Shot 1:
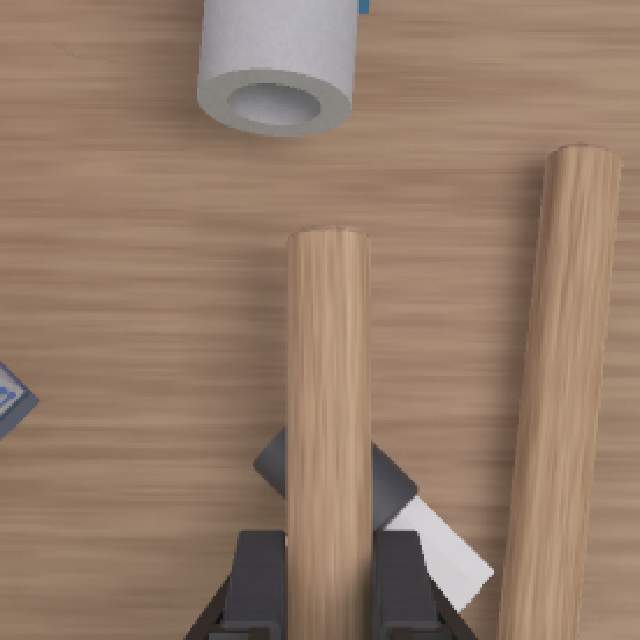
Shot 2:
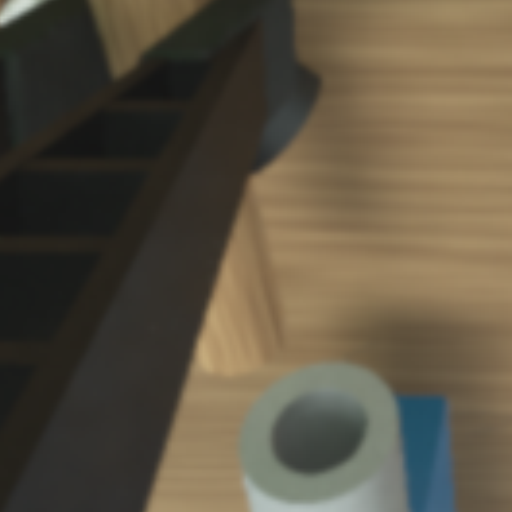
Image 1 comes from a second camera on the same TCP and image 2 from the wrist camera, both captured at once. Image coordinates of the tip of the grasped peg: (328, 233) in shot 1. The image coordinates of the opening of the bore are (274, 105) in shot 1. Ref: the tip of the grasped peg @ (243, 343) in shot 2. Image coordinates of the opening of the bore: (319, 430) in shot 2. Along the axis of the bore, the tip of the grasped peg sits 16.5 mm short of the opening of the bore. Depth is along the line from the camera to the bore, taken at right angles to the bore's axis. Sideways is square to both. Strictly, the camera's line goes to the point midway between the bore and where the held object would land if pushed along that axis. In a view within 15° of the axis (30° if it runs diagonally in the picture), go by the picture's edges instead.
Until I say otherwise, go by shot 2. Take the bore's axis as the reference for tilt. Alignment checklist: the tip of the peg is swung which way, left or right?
right
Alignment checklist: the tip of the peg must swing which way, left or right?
left
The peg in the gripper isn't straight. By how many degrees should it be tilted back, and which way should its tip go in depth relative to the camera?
4°, tip away from the camera
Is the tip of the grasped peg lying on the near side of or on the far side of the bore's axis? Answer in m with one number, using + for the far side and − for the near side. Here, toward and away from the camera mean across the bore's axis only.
0.0043
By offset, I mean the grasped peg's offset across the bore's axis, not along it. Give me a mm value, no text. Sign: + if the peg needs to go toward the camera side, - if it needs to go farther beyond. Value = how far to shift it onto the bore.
4.3
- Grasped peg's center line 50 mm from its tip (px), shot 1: (328, 621)
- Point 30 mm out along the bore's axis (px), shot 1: (258, 329)
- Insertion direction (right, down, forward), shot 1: [0.06, -0.99, 0.12]
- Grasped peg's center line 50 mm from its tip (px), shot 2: (159, 32)
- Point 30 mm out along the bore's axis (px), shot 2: (295, 285)
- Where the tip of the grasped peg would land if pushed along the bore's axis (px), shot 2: (259, 419)
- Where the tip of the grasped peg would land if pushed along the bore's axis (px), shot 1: (336, 112)
